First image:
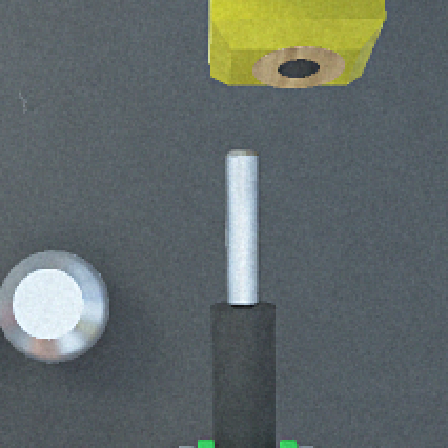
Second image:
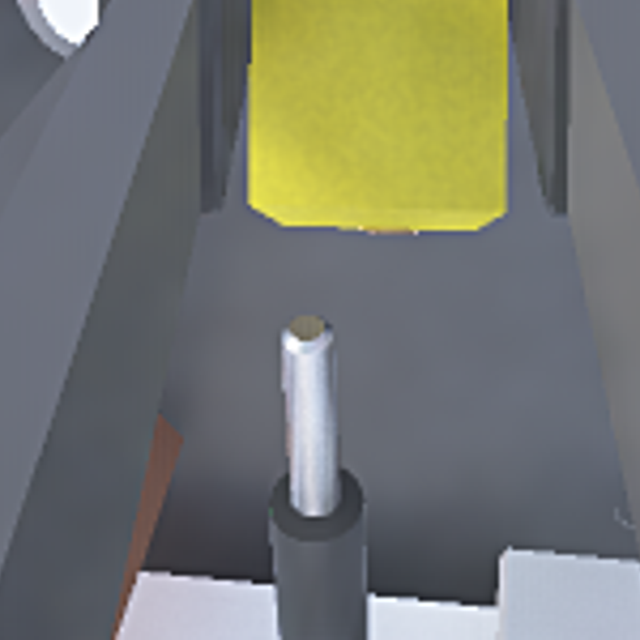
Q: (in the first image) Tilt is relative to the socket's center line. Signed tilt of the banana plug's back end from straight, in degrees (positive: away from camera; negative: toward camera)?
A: +21°
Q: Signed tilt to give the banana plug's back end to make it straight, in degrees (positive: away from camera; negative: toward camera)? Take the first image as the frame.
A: -21°
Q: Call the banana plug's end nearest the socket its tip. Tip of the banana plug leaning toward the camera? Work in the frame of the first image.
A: Yes
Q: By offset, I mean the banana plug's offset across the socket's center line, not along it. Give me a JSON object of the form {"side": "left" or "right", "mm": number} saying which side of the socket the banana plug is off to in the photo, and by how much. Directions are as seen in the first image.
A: {"side": "left", "mm": 6.6}
